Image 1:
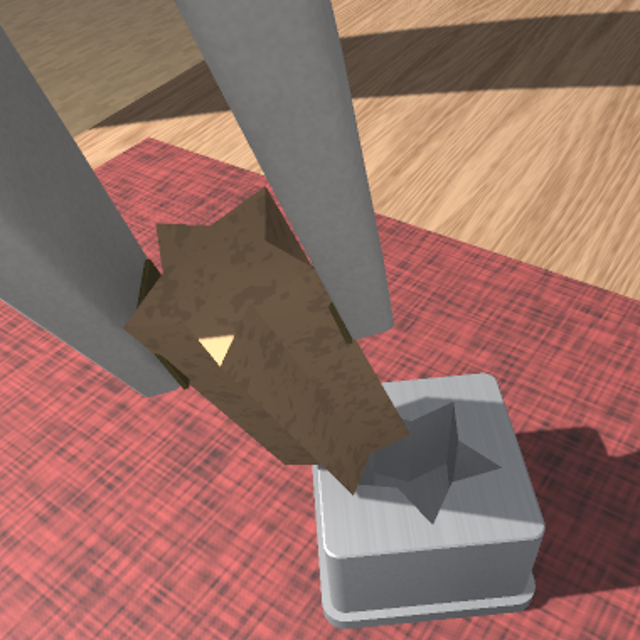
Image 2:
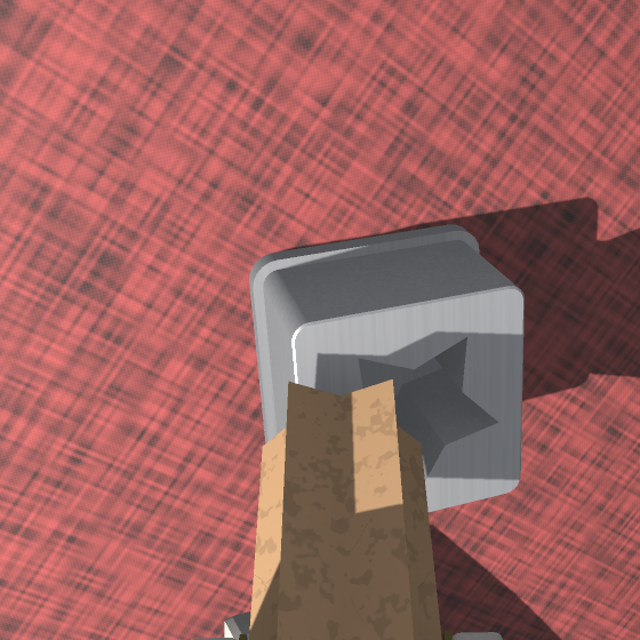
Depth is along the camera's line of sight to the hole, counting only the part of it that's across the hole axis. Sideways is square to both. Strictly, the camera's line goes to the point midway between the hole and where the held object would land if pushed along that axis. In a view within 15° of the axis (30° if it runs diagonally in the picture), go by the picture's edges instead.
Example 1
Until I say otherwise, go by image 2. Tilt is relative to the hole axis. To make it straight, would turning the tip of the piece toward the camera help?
No

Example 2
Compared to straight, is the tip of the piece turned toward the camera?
Yes

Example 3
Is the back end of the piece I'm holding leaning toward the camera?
No.

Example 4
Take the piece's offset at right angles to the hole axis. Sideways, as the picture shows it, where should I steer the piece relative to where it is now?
Further right

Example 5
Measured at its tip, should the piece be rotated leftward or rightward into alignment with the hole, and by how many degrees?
Leftward, 21°

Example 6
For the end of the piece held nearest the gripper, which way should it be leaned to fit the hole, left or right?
right

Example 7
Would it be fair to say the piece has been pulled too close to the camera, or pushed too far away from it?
pulled

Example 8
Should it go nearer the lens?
No

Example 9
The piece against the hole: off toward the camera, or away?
toward the camera
